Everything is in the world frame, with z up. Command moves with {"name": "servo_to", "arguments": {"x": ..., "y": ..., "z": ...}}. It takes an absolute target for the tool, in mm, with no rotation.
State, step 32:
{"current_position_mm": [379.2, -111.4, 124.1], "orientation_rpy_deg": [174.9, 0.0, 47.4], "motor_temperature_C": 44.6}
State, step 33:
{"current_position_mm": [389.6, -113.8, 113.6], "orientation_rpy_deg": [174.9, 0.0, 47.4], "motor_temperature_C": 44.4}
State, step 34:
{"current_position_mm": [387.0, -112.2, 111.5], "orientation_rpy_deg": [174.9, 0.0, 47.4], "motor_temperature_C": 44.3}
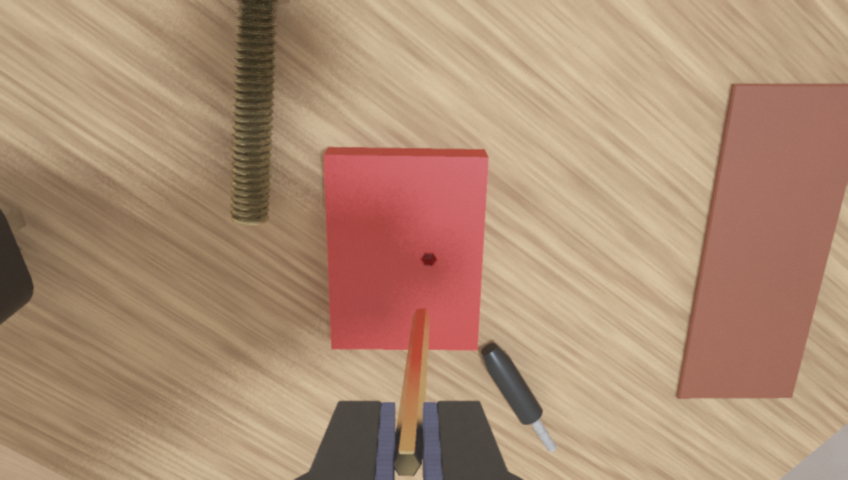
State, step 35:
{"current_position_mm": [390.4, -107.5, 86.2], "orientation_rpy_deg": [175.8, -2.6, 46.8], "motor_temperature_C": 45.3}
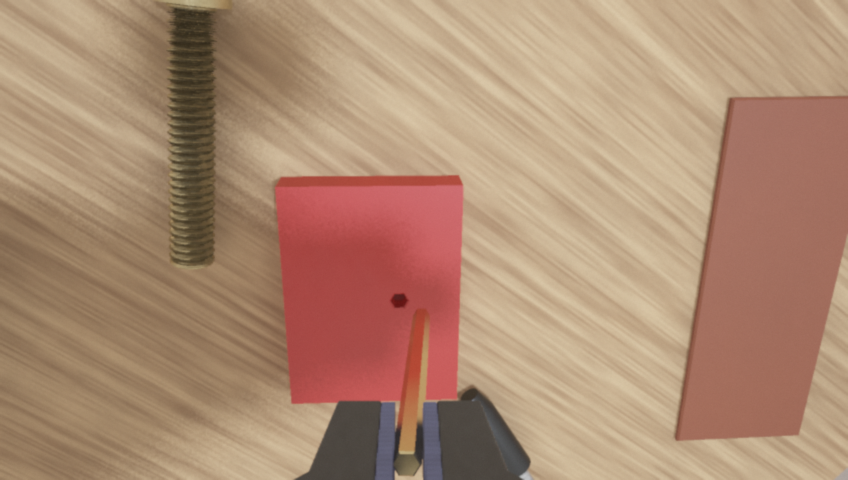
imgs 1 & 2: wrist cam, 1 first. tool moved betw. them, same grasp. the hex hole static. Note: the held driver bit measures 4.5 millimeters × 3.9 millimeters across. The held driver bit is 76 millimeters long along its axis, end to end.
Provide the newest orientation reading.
[175.8, -2.6, 46.8]
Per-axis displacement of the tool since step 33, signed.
[0.8, 6.3, -27.4]
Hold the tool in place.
{"name": "servo_to", "arguments": {"x": 390.4, "y": -107.5, "z": 86.2}}
